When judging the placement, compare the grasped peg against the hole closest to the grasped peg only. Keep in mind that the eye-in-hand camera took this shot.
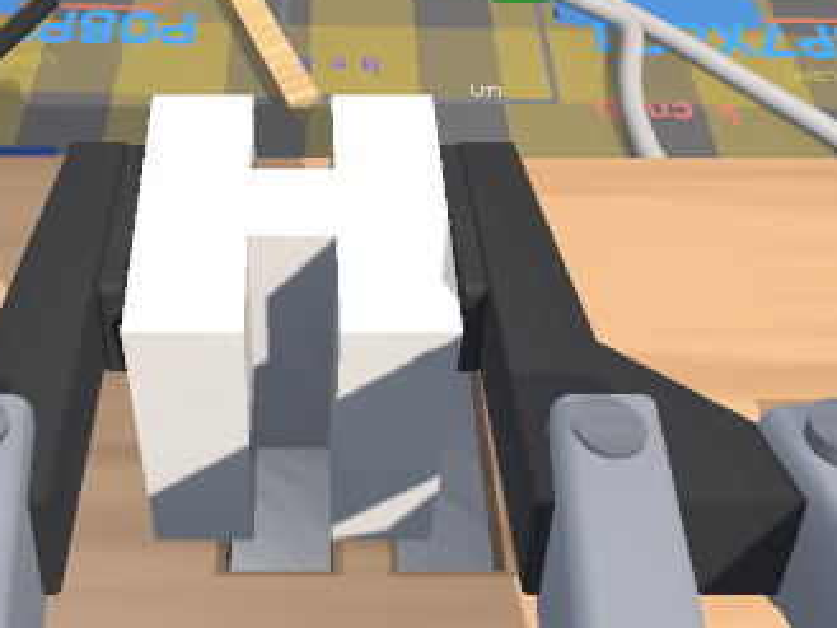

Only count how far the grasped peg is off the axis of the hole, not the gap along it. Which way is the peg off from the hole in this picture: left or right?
left

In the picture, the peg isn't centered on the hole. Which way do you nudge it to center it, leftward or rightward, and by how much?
Rightward, 7 mm

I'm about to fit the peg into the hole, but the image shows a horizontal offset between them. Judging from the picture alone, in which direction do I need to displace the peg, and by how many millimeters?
Right, 7 mm.
